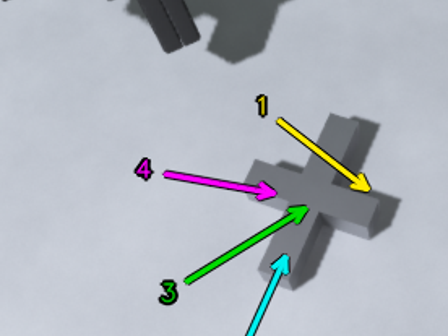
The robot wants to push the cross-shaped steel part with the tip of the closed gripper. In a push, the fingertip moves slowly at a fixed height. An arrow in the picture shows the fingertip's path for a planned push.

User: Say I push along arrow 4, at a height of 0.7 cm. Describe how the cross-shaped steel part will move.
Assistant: It slides along with almost no turn.
